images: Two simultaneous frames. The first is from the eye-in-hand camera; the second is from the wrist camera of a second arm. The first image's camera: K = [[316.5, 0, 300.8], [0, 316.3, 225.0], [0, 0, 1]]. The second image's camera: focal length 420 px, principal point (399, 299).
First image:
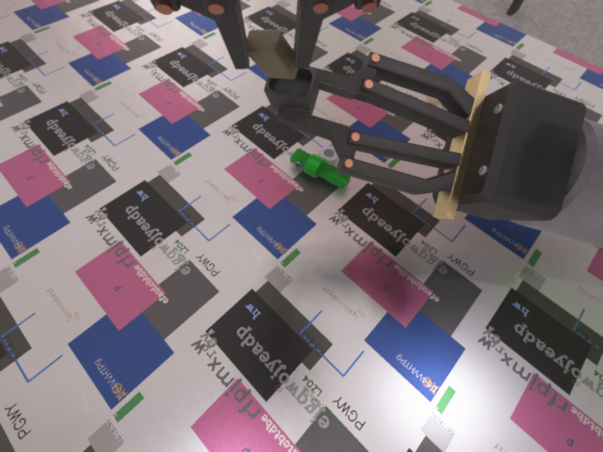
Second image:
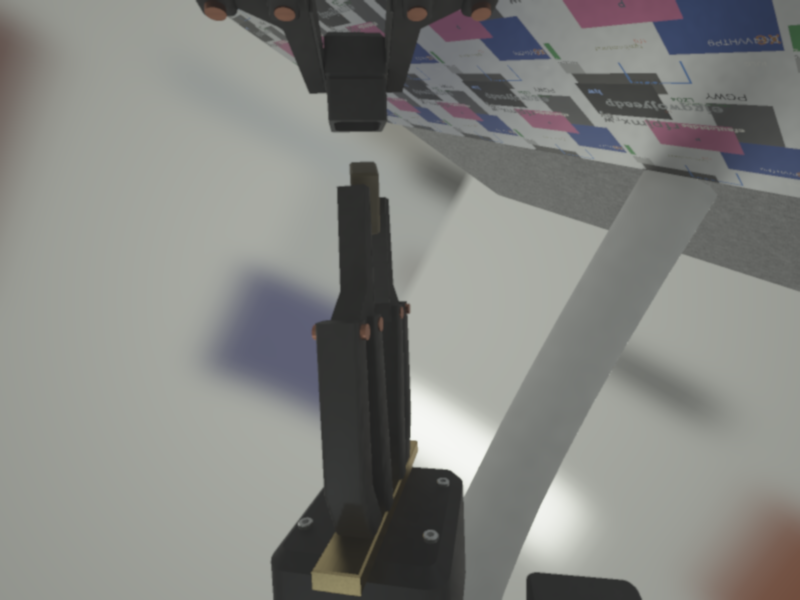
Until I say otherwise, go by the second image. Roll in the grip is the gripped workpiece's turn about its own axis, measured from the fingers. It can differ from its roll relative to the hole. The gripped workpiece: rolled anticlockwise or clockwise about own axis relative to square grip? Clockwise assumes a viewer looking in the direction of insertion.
clockwise

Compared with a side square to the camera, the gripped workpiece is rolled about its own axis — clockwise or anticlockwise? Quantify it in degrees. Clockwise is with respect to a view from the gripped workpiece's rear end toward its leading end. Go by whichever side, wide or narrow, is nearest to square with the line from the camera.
2° clockwise

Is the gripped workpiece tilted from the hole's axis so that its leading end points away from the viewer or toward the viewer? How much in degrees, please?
19° toward

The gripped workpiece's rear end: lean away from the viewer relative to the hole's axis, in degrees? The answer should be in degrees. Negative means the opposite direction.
+19

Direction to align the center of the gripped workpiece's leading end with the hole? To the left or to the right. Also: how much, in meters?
0.001 m left

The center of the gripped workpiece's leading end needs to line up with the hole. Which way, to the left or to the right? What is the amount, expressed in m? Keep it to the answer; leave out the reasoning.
0.001 m left
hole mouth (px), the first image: (290, 80)
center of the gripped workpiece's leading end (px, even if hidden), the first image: (284, 69)
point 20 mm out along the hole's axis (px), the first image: (284, 57)
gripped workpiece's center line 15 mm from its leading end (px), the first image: (268, 49)
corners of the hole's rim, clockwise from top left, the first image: (274, 61), (314, 70), (306, 99), (266, 89)
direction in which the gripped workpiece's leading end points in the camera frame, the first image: [0.40, 0.12, 0.91]
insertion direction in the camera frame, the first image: [0.09, 0.03, 0.99]
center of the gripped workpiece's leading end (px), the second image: (363, 166)
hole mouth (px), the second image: (357, 126)
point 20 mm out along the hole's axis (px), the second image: (360, 190)
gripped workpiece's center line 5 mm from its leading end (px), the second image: (364, 181)
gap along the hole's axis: 0.012 m
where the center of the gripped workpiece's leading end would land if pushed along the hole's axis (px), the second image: (361, 127)
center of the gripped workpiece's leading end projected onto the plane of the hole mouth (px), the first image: (287, 82)

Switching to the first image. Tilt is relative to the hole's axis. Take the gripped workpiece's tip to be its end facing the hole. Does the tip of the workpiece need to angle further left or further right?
Further left

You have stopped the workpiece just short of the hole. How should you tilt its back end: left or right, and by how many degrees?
Right, 16°
